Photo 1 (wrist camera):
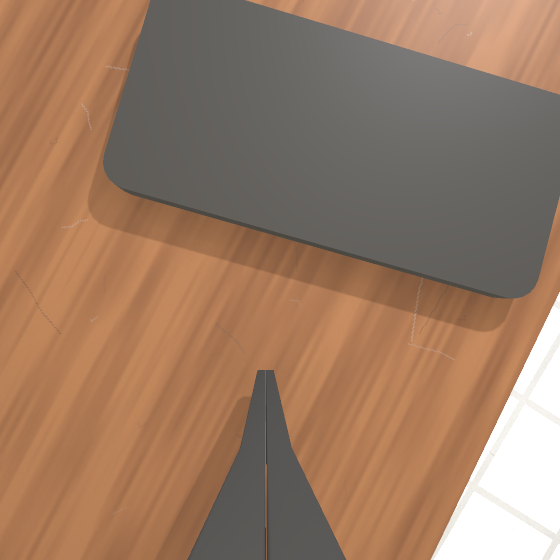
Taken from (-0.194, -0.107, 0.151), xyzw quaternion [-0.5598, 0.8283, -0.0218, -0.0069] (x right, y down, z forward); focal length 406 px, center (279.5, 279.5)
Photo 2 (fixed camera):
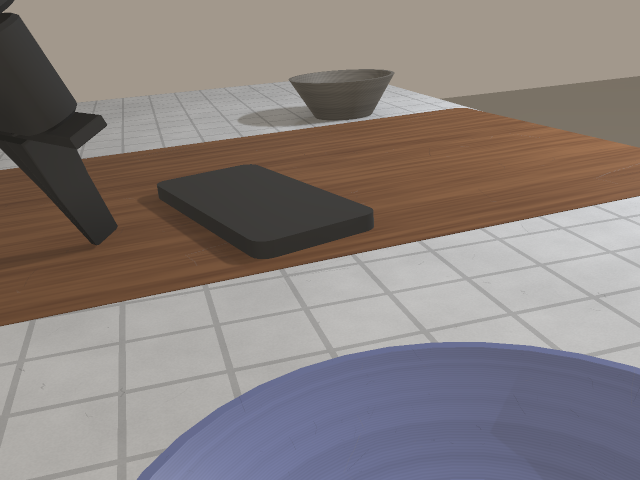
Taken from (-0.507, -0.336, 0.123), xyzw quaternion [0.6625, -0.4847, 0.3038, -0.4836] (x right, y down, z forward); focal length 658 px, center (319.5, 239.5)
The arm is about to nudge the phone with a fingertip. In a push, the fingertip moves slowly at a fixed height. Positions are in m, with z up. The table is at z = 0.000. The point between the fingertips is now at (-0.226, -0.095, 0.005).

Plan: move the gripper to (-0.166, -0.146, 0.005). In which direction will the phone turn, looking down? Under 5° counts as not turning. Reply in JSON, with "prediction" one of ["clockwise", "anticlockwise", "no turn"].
{"prediction": "no turn"}

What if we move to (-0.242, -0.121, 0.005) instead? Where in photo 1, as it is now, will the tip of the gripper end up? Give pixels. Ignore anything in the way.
(350, 401)

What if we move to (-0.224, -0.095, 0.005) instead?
(263, 381)

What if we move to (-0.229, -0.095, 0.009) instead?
(269, 398)

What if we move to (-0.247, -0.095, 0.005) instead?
(288, 443)

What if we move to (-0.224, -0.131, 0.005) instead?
(357, 344)
